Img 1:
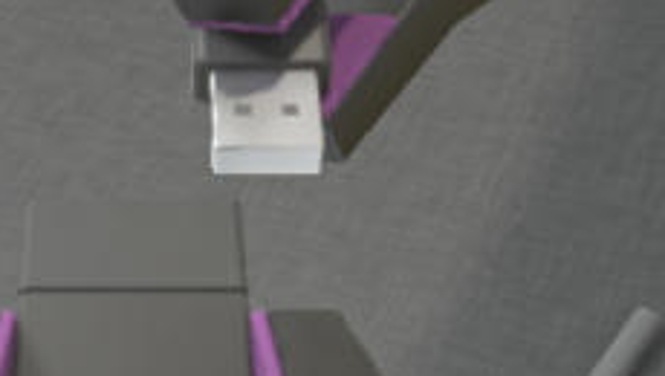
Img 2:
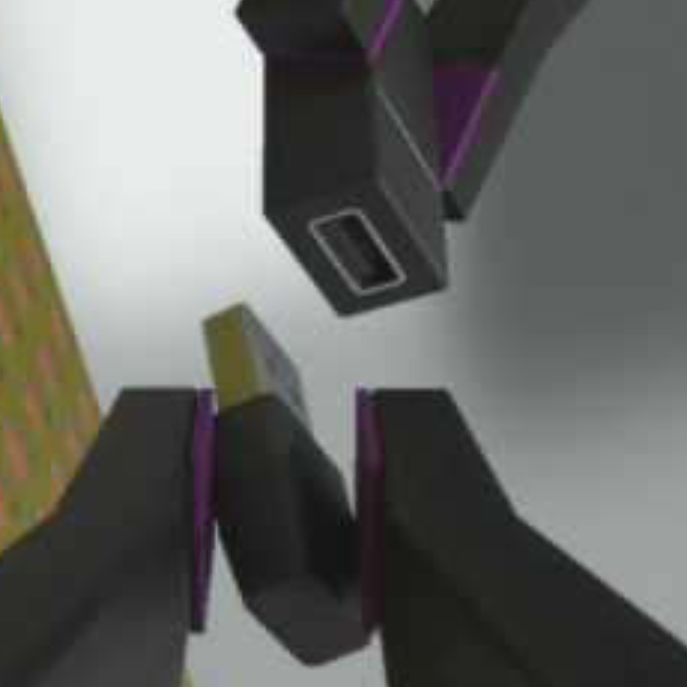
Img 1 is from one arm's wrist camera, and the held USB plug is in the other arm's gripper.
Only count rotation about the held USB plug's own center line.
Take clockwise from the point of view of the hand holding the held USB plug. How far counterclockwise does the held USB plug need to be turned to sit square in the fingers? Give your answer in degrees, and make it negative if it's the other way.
-25
